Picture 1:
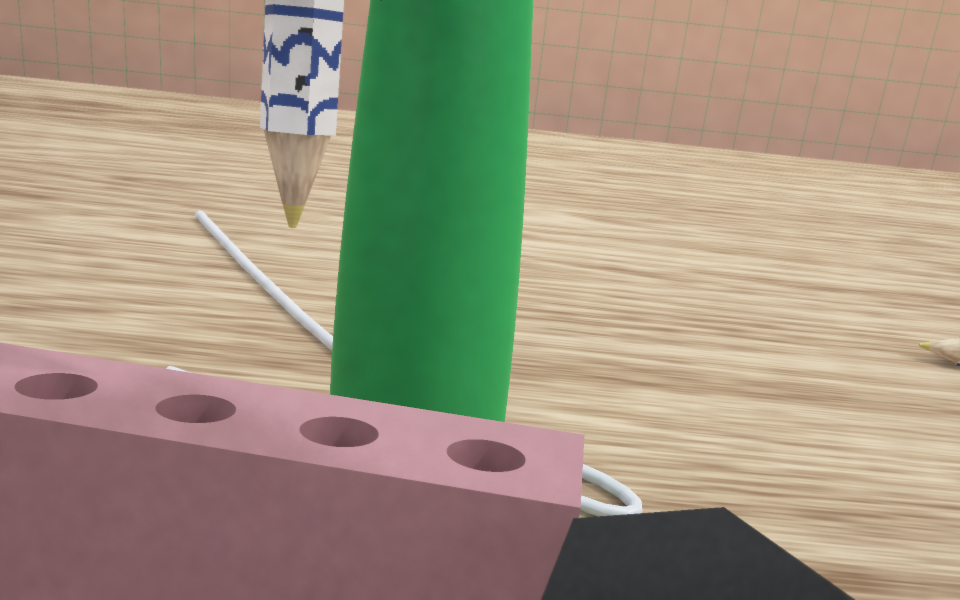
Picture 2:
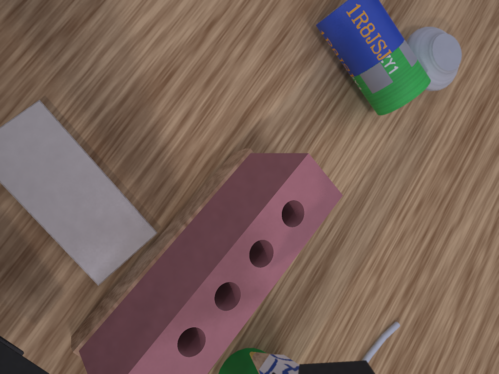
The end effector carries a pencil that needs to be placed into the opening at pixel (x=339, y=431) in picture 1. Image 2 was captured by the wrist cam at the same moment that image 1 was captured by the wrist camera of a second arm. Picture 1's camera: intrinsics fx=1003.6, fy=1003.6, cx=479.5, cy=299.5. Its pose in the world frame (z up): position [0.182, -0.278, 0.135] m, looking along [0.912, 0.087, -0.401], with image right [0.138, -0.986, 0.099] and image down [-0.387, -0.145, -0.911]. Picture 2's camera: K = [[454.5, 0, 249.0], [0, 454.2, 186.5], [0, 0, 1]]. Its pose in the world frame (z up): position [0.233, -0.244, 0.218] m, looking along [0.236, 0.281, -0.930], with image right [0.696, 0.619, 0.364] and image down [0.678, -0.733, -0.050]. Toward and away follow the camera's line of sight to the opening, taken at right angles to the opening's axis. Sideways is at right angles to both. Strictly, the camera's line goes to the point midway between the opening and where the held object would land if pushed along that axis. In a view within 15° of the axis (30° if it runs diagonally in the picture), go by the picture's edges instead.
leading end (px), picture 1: (292, 227)
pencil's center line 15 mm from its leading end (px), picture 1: (298, 108)
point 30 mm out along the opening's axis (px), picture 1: (360, 202)
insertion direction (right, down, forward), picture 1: [-0.12, 0.96, 0.24]
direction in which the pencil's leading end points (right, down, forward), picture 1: [-0.09, 0.97, 0.22]
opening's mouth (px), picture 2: (191, 342)
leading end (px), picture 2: (251, 353)
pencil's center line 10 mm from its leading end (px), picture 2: (269, 366)
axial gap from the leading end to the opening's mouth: 25.0 mm
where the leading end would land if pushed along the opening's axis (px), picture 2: (216, 325)
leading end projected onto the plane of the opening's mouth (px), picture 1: (278, 410)
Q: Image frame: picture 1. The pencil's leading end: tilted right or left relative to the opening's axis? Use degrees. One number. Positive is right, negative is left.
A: 1
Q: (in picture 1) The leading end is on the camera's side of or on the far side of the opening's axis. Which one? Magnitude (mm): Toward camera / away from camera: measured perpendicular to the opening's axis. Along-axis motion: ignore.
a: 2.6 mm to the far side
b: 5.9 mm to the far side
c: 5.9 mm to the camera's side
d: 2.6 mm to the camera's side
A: b
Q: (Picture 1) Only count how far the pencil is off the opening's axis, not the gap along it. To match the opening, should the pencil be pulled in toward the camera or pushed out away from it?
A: Pulled in
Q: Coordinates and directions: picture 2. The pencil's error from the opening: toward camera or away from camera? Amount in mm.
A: Away from camera, 3.3 mm.
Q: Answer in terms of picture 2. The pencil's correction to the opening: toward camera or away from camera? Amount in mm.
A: Toward camera, 3.3 mm.
